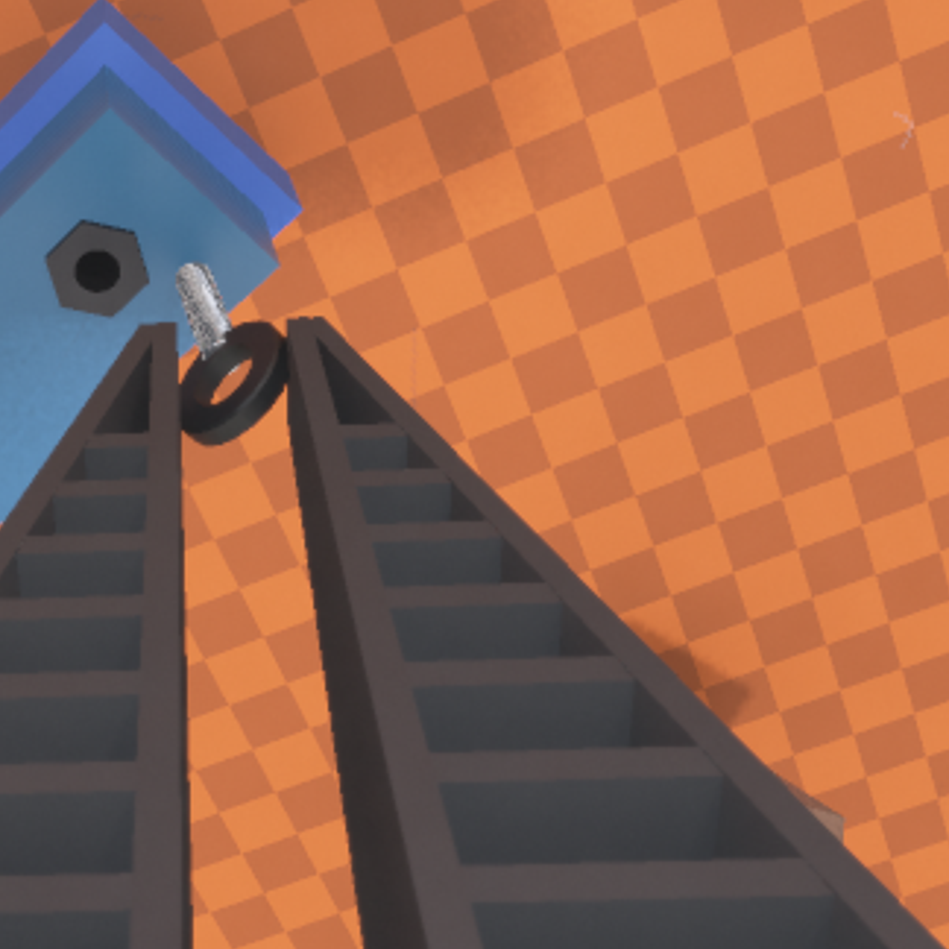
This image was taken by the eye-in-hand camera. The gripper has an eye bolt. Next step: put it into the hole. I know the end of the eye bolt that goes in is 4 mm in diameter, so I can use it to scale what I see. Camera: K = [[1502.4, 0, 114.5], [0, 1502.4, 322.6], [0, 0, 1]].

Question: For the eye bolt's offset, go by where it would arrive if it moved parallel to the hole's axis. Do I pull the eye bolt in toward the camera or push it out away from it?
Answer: Pull it in toward the camera, 1.9 mm.
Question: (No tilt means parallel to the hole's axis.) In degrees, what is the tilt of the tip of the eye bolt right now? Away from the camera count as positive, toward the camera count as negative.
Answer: -4.0°
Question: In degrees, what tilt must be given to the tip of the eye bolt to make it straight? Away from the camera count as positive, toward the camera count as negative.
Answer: +4.0°
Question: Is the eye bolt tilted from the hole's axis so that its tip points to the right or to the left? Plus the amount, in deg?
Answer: left, 4.9°
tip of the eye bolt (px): x=193, y=277
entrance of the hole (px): x=97, y=271
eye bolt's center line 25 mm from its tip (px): x=239, y=401
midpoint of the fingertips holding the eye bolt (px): x=232, y=373
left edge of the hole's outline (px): x=74, y=274
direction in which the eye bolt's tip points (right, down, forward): [-0.12, -0.48, 0.87]
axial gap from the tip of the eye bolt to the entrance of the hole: 0.3 mm
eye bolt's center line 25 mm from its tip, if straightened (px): x=214, y=388
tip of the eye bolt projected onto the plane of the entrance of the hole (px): x=193, y=276
